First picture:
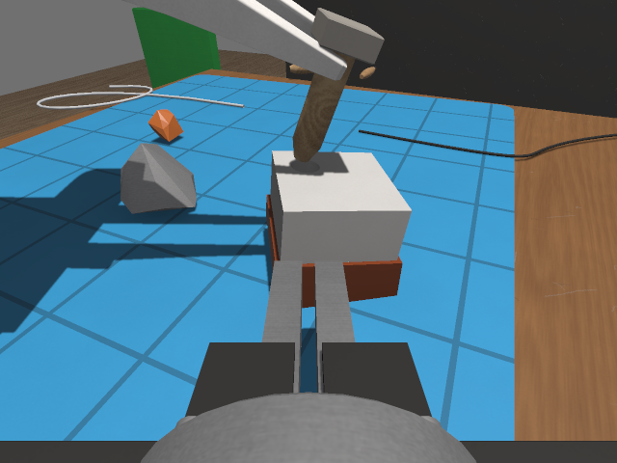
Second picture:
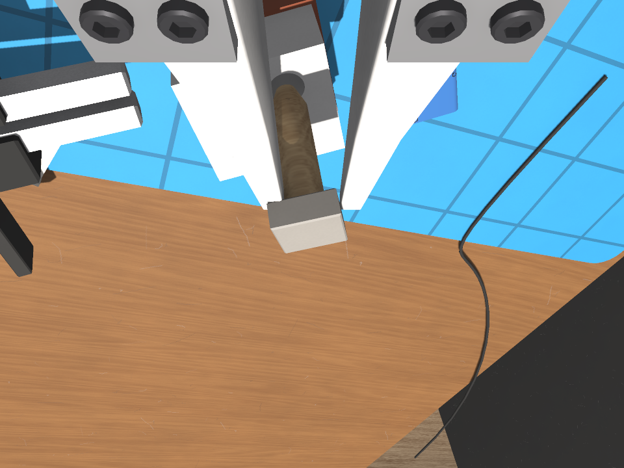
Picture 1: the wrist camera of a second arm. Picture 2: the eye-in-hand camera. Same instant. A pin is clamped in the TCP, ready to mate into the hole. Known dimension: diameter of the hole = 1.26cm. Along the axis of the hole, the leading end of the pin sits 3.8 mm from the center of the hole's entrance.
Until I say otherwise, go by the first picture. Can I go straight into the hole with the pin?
No. Tilt the pin's back end 14 deg left, pivoting on its leading end. Shift the pin 2.1 mm right and 0.8 mm to the far side. Then push it straight in.
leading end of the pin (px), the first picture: [301, 158]
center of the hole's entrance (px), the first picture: [305, 166]
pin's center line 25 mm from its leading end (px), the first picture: [321, 101]
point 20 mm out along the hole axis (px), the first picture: [309, 120]
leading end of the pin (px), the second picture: [285, 90]
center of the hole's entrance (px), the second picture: [286, 88]
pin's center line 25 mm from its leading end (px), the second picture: [296, 154]
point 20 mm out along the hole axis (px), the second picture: [295, 127]
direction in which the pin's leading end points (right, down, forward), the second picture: [-0.16, -0.91, 0.39]
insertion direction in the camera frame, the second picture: [-0.17, -0.78, 0.60]
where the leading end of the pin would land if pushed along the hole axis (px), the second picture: [284, 83]
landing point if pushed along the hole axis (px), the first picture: [300, 166]

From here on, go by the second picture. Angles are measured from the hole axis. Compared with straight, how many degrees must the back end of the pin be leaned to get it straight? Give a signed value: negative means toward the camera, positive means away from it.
-14°
